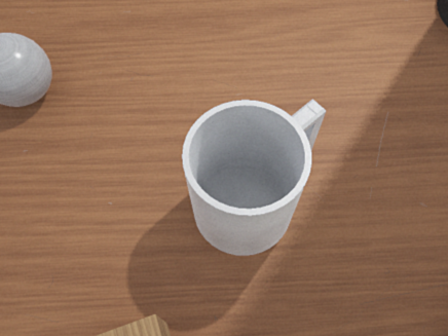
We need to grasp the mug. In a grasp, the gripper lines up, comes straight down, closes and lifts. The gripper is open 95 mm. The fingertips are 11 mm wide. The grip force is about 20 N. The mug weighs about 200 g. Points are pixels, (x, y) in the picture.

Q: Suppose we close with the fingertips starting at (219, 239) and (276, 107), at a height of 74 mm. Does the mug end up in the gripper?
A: Yes.
